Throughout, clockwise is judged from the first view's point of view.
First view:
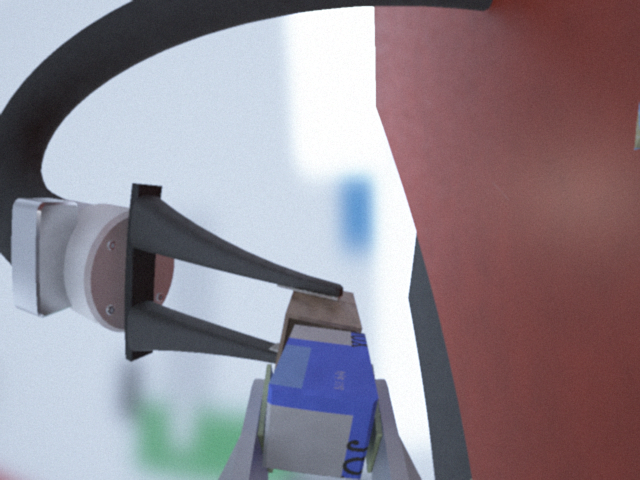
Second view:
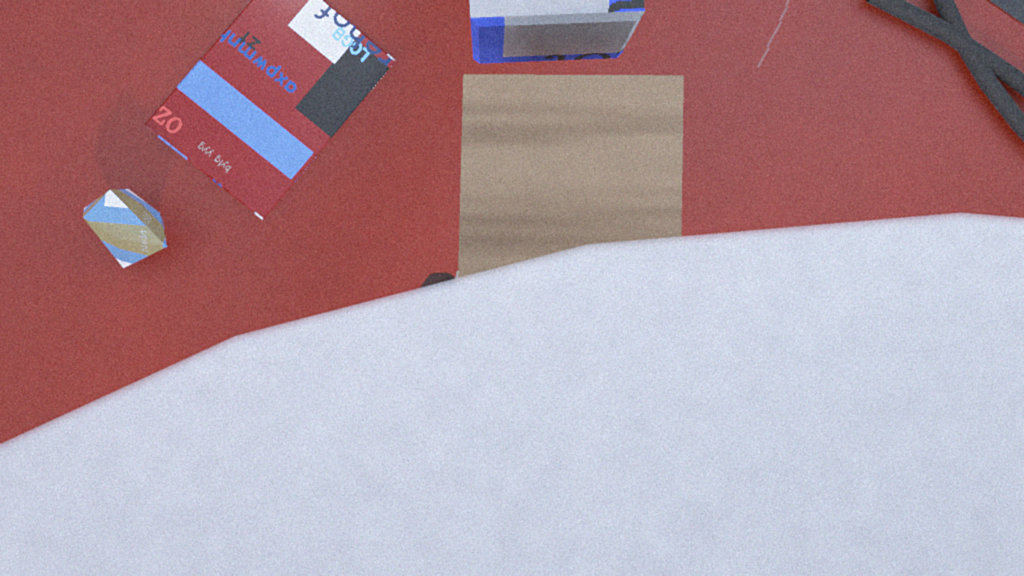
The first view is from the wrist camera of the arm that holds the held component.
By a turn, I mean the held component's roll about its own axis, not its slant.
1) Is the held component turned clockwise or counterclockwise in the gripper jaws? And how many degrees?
clockwise, 7°

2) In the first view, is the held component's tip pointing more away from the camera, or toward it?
away

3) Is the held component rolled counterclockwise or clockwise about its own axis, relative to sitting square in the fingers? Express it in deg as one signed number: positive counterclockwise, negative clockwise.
-7
